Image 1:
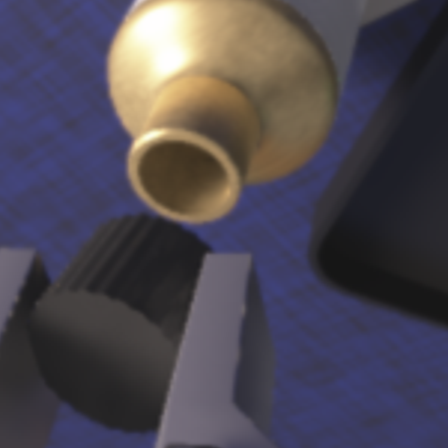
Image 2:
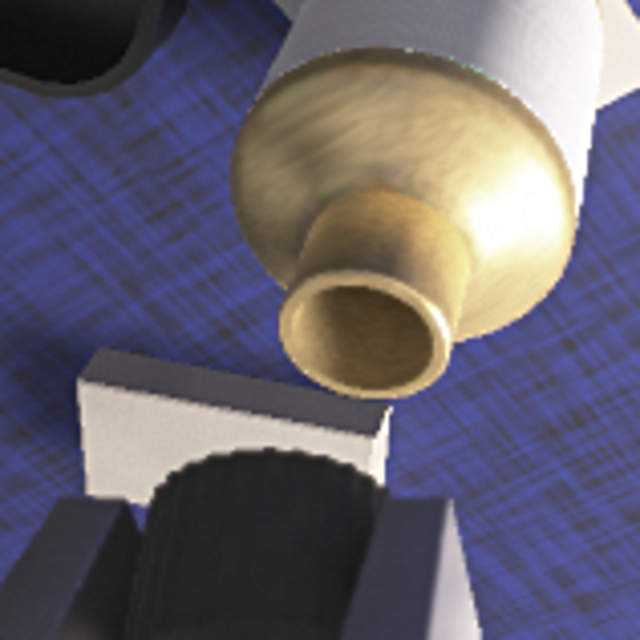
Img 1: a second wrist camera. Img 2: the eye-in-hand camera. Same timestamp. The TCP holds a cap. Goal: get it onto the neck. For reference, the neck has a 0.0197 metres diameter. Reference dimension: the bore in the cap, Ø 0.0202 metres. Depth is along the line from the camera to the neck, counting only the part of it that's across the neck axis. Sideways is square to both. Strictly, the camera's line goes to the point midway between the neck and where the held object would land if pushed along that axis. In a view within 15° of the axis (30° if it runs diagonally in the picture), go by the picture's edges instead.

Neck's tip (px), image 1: x=183, y=179
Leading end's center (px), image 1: x=159, y=284
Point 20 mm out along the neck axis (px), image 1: x=150, y=261
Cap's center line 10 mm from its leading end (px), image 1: x=131, y=326
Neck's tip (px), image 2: x=363, y=339
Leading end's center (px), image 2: x=278, y=518
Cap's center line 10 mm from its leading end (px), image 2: x=267, y=603
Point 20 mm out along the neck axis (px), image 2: x=324, y=462
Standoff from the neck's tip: 26.3 mm
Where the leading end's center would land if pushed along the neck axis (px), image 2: x=335, y=350
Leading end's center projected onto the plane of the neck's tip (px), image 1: x=202, y=171

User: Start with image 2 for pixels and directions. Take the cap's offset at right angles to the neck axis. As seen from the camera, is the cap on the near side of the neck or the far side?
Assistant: far

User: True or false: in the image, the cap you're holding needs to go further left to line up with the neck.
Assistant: False

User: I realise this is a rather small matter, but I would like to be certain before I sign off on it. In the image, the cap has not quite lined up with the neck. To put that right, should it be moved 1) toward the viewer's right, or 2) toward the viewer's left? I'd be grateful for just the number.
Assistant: 1

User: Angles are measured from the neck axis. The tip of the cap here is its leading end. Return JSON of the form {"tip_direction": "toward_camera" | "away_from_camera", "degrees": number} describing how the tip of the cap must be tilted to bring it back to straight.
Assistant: {"tip_direction": "away_from_camera", "degrees": 6}

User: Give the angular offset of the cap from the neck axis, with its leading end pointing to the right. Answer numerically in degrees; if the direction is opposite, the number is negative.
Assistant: -9

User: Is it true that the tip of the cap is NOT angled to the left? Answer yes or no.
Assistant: no

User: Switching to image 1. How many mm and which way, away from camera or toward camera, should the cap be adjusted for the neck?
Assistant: 3.1 mm away from the camera.

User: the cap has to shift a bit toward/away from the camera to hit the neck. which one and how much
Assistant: away, 3.1 mm
